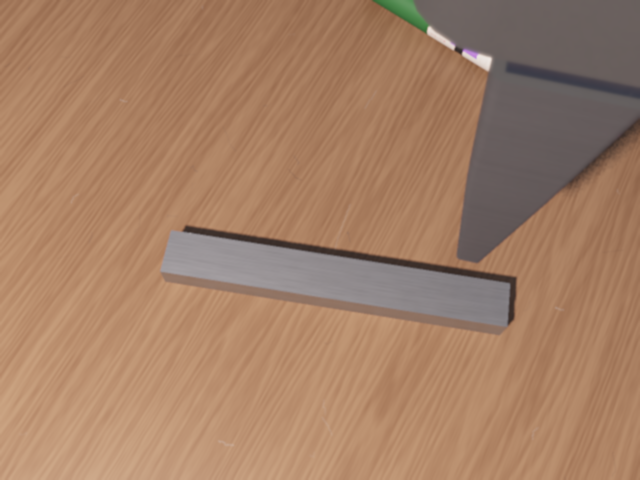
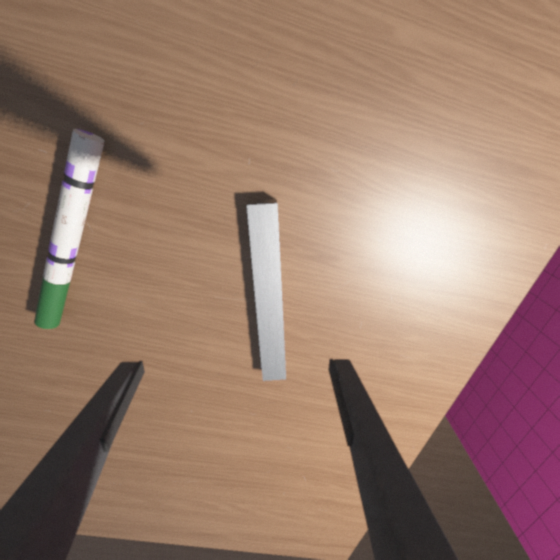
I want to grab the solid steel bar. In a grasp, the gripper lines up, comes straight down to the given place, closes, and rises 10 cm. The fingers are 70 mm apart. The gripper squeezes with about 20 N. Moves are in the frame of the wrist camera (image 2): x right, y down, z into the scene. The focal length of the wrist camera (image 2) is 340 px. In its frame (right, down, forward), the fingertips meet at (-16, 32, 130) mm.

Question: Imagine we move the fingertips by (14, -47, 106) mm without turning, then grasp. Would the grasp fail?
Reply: No.

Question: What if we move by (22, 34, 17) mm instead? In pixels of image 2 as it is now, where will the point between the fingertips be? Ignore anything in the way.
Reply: (293, 433)

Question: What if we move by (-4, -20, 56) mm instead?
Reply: (242, 303)

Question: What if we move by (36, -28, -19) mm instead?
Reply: (341, 294)

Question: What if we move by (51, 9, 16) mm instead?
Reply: (362, 377)
